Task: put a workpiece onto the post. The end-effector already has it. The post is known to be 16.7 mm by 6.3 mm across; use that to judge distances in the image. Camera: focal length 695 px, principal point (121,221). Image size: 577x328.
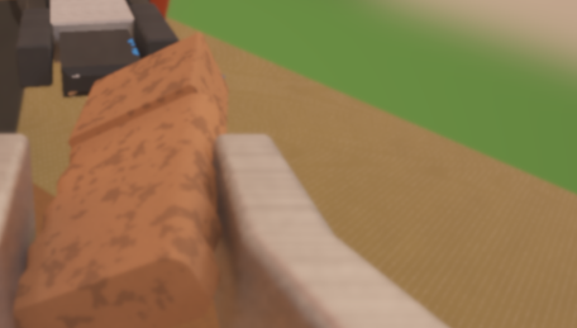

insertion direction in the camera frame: [-0.09, -0.46, 0.88]
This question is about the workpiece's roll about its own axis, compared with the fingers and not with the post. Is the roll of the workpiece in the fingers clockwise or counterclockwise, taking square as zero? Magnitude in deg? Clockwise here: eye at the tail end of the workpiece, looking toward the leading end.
29° counterclockwise
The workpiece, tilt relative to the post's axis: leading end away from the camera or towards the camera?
towards
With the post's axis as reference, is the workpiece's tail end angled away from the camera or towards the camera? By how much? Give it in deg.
2° away
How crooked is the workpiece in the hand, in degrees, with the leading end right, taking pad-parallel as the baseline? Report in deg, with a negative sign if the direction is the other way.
8
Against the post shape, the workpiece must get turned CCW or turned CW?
CW
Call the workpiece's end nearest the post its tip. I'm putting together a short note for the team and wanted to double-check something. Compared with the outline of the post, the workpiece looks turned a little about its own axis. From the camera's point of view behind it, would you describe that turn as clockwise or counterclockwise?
Counterclockwise
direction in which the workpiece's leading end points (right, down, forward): [0.14, -0.56, 0.82]
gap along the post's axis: 0.9 cm
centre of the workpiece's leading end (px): (160,86)
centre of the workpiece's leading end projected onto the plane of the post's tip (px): (154,74)
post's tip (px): (102,82)
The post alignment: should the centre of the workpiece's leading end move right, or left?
left
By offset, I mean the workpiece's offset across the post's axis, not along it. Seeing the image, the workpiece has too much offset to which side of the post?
The right
